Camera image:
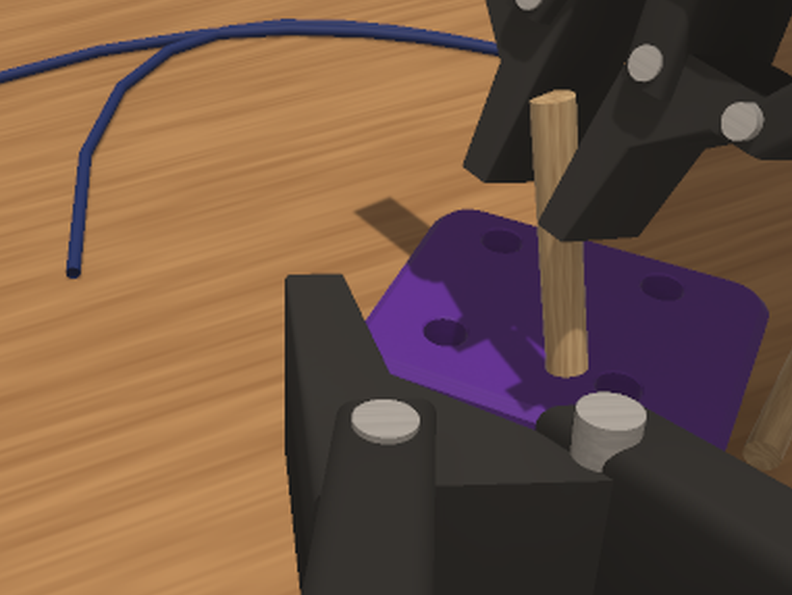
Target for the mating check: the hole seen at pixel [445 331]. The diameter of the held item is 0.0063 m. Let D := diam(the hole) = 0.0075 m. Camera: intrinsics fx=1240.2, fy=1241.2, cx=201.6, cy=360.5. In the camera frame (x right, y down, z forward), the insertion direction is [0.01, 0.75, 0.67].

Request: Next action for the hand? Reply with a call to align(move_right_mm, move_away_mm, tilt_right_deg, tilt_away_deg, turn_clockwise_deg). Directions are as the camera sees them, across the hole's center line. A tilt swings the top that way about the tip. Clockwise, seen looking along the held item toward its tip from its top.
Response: align(-20.1, 13.0, 14, -12, 0)
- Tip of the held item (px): (567, 367)
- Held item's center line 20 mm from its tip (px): (560, 249)
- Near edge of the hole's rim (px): (442, 344)
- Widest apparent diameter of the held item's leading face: 42 px
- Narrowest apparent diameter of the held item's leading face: 19 px
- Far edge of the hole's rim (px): (449, 317)
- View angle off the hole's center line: 50°
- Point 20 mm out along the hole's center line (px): (460, 236)
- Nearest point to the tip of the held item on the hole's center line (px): (451, 294)
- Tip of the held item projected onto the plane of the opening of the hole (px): (558, 404)
